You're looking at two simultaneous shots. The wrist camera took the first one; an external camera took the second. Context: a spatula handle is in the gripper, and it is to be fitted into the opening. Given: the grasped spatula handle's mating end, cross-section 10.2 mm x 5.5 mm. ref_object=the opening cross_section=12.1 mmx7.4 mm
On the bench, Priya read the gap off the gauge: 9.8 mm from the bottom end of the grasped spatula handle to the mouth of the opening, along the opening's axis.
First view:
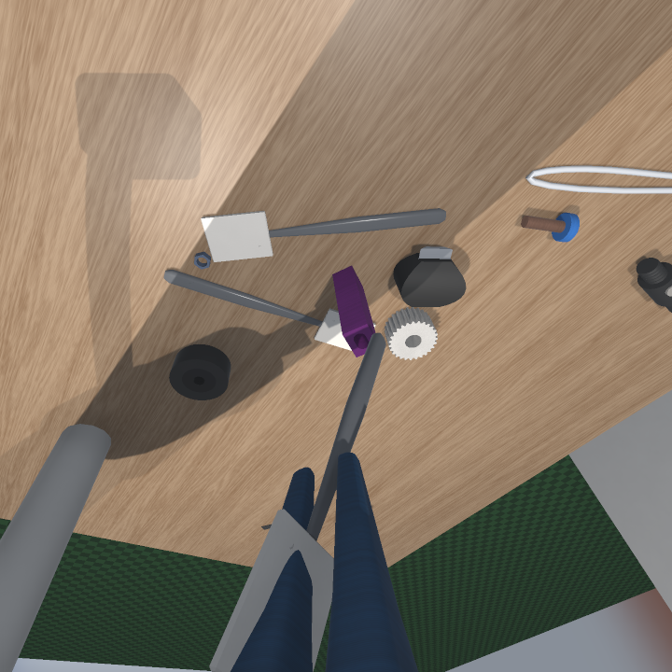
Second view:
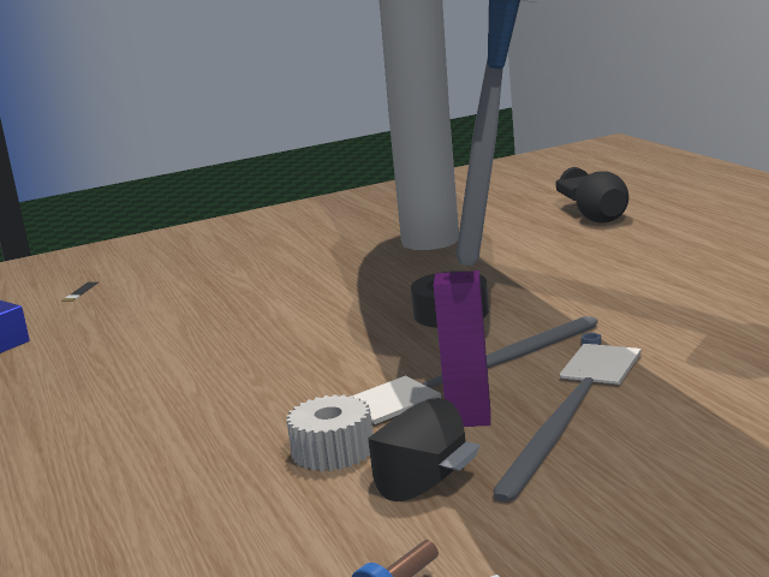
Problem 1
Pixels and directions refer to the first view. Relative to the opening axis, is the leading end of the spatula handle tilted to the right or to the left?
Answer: right

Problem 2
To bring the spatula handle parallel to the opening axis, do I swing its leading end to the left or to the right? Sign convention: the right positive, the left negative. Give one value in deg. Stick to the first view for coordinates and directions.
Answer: -20
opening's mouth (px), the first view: (361, 341)
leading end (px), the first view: (380, 337)

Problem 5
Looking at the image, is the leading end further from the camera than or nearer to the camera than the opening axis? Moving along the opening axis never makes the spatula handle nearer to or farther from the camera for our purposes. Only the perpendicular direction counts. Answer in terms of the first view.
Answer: nearer
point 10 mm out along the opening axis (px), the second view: (454, 256)
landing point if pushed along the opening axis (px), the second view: (468, 286)

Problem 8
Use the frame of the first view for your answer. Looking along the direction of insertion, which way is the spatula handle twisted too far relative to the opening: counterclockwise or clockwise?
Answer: counterclockwise
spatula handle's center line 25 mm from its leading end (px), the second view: (474, 207)
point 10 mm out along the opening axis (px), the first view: (363, 352)
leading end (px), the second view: (466, 264)
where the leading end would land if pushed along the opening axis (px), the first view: (377, 326)

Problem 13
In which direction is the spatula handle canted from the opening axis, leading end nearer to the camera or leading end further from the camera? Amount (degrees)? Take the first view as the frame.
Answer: 9° further

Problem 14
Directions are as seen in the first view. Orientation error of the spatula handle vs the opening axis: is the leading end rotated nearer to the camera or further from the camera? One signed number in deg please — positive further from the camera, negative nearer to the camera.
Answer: 9
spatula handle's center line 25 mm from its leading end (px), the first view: (370, 364)
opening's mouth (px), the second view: (456, 277)
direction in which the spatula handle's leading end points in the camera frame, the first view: [0.28, -0.54, 0.79]

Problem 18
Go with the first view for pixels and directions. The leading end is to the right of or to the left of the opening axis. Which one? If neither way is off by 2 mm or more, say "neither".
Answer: right
